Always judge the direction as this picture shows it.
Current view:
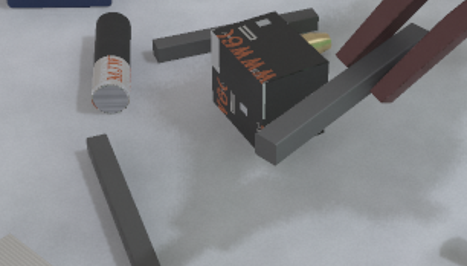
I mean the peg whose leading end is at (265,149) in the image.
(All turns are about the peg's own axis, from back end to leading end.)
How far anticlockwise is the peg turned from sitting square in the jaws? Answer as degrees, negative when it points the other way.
25.6
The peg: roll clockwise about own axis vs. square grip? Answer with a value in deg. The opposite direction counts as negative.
-25.6
